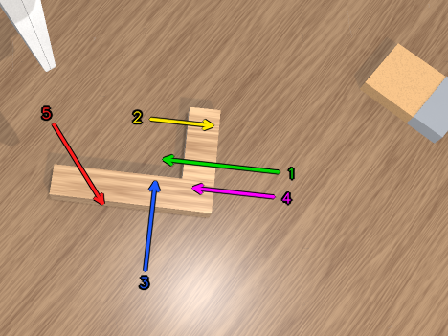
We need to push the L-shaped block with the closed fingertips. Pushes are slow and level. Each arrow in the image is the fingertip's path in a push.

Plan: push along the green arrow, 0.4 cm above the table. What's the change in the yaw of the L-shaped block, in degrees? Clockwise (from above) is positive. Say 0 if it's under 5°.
-22
